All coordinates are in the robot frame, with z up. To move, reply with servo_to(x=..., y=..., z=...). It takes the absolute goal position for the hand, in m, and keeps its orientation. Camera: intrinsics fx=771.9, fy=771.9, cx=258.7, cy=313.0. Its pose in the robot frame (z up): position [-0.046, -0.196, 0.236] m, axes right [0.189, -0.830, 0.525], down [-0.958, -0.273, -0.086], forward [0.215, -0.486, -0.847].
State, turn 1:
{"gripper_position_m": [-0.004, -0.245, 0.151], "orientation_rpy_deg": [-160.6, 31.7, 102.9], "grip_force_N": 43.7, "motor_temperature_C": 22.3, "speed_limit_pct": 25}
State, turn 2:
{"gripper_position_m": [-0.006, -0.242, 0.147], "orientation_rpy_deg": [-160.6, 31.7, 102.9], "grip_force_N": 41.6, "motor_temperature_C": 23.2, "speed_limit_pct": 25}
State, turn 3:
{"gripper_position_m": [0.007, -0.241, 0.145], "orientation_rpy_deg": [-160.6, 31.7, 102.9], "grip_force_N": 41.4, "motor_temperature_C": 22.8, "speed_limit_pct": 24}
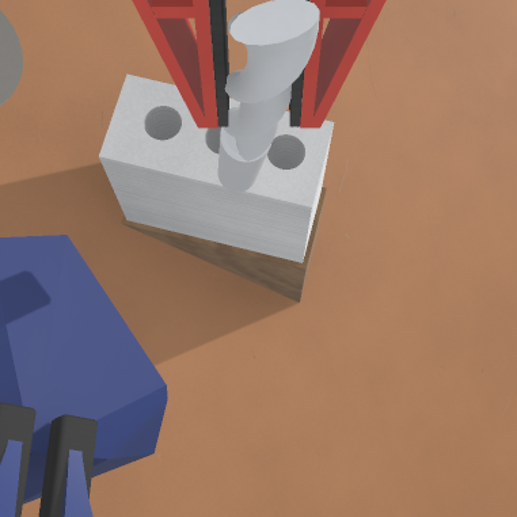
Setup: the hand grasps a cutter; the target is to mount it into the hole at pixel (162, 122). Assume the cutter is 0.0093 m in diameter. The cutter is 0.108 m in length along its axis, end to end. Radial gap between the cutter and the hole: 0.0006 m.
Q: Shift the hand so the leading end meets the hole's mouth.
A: servo_to(x=0.027, y=-0.231, z=0.113)

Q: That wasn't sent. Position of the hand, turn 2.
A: [-0.006, -0.242, 0.147]
